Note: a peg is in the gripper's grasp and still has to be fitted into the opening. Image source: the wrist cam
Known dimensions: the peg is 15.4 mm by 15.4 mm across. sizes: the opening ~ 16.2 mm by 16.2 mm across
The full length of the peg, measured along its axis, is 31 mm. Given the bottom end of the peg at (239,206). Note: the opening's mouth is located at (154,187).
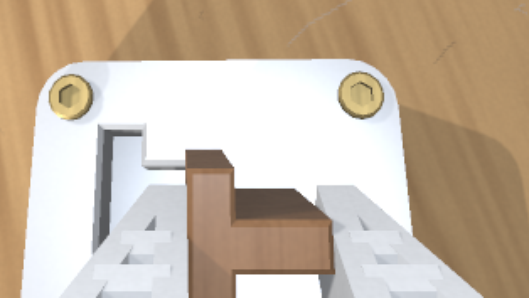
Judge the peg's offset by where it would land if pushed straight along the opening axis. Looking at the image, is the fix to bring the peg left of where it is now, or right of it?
The fix is to bring it left.
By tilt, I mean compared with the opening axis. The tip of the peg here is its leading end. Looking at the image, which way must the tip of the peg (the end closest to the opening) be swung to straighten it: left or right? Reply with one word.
right
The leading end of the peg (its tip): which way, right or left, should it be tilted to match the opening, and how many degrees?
Right, 5°
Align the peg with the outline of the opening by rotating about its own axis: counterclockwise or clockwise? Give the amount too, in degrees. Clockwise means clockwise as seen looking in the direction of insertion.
0 deg
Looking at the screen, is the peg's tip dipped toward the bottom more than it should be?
No
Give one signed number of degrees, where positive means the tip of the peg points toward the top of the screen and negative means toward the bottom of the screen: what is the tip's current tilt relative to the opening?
9
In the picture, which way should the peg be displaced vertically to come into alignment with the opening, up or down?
Up
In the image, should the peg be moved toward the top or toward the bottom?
Top
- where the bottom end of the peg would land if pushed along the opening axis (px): (239,206)
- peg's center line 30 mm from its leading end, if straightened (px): (234,198)
